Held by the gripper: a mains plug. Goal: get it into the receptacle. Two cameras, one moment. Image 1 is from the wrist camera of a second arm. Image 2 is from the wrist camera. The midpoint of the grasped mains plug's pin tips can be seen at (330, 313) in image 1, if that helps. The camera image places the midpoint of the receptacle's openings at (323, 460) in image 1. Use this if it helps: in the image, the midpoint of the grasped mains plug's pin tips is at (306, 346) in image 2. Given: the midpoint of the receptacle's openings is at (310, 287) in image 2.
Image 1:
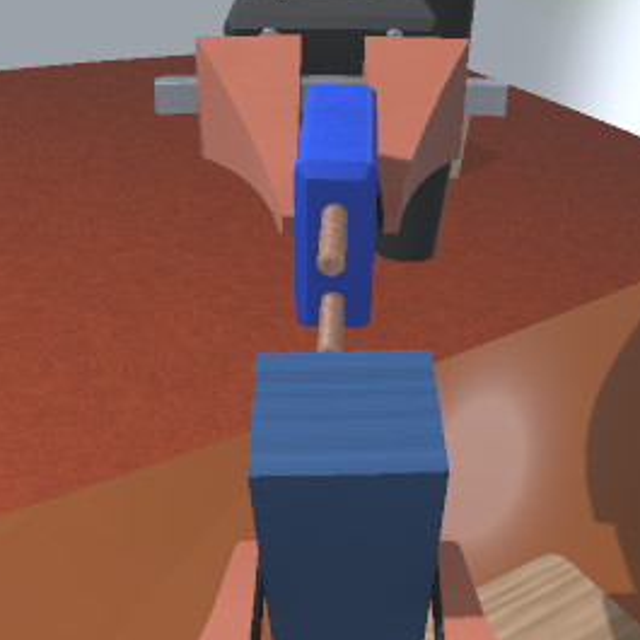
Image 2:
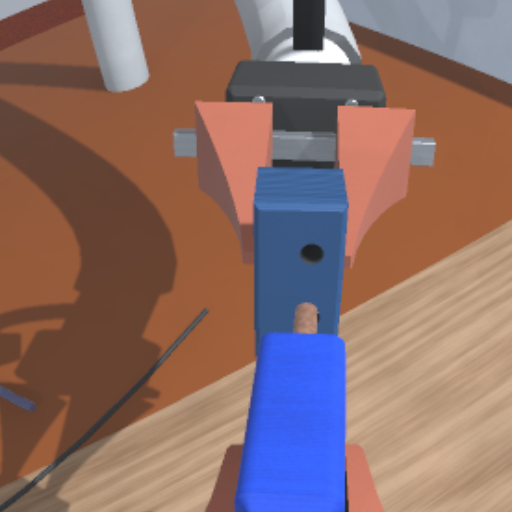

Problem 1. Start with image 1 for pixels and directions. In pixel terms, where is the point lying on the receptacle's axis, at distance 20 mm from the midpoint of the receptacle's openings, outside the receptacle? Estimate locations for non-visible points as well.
(322, 365)
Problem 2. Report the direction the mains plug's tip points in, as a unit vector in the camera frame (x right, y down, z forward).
[-0.02, 0.60, -0.80]
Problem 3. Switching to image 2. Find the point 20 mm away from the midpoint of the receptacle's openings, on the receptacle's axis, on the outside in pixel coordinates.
(311, 339)
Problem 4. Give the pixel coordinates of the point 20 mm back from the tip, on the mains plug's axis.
(300, 418)
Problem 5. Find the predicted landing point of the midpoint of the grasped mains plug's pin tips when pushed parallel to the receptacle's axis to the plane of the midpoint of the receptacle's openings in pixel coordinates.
(304, 272)
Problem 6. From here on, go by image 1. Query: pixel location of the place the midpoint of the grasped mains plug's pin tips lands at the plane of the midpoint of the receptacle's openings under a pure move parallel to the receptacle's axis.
(333, 440)
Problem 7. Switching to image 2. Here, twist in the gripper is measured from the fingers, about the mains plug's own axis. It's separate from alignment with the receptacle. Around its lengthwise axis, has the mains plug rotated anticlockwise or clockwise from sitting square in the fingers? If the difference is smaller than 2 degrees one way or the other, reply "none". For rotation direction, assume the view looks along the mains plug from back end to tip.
none
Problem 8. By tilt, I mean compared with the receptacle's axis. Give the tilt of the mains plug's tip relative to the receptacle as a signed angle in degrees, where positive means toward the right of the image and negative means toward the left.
+3°
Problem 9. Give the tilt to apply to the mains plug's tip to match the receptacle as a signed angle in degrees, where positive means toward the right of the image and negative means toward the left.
-3°
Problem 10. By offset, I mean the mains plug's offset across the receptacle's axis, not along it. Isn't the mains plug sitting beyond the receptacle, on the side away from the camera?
No
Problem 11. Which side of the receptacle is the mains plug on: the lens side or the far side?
the lens side
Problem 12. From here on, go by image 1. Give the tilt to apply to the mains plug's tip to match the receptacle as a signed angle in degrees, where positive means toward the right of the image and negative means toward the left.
+3°
